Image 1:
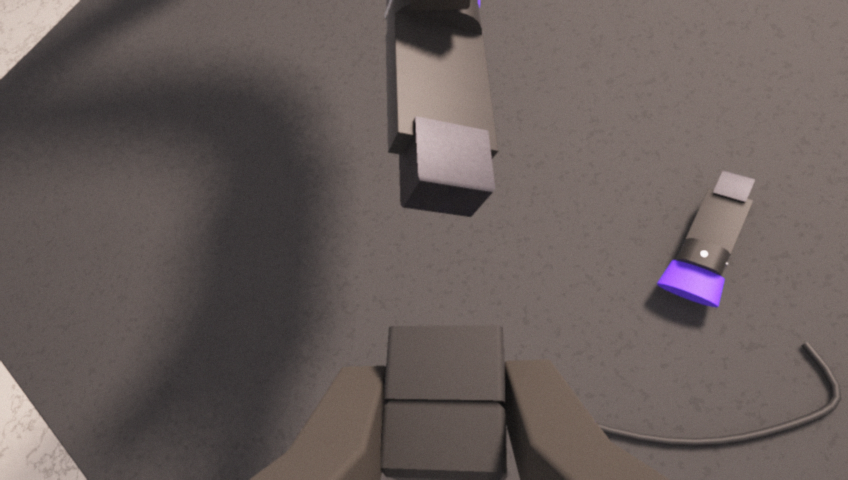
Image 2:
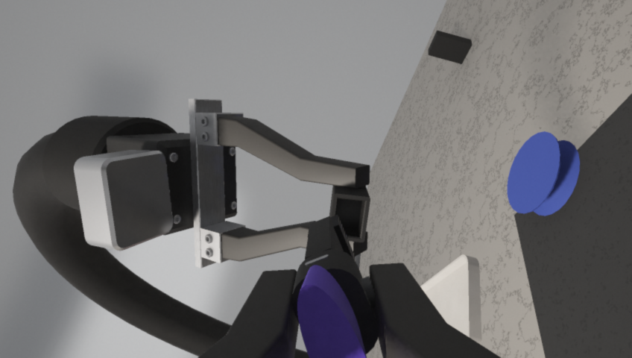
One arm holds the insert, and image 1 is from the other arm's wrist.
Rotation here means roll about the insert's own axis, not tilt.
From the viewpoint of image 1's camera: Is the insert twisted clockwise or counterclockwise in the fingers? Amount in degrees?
clockwise, 18.4°
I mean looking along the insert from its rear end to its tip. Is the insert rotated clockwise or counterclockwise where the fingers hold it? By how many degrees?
counterclockwise, 18.4°
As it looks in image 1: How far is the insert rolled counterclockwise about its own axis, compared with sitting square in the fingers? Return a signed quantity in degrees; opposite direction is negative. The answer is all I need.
-18.4
